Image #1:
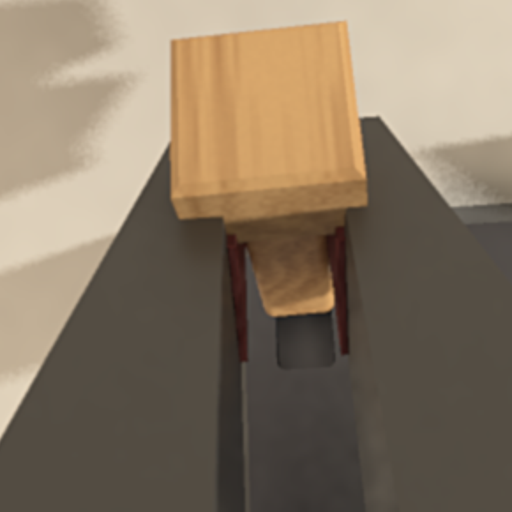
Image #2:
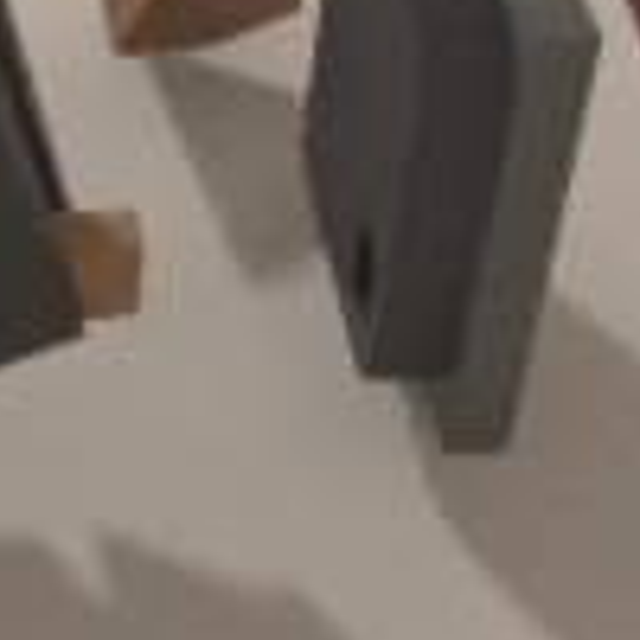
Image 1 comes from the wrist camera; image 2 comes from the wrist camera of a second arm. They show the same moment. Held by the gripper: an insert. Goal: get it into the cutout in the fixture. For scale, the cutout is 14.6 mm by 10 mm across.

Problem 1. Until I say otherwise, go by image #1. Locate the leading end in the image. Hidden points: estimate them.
[296, 267]

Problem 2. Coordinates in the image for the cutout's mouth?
[304, 326]

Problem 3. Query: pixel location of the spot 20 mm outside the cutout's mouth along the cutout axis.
[299, 284]

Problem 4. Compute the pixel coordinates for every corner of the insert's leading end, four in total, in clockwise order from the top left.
[265, 229], [321, 223], [329, 307], [270, 312]

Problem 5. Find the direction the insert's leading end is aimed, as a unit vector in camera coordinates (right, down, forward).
[0.11, 0.53, 0.84]

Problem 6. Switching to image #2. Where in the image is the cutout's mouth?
[363, 269]

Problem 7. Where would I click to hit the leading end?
[137, 261]

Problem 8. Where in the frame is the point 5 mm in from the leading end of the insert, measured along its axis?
[104, 264]

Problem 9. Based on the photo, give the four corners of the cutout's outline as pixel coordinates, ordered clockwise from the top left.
[362, 211], [376, 258], [364, 328], [351, 280]

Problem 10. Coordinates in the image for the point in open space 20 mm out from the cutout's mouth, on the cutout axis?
[234, 274]

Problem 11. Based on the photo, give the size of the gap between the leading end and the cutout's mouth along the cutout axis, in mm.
35.1 mm

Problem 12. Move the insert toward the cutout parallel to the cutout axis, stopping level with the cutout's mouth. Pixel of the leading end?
[366, 254]

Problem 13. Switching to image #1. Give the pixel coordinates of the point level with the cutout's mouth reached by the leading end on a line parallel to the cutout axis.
[305, 345]

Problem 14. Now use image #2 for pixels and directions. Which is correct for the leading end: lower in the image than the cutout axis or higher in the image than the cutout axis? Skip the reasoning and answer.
higher

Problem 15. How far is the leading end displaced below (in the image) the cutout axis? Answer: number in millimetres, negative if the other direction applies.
-2.3

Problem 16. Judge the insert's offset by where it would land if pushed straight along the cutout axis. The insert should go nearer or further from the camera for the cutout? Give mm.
Further, 2.4 mm.

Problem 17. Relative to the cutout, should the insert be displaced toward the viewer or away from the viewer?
Away from the viewer
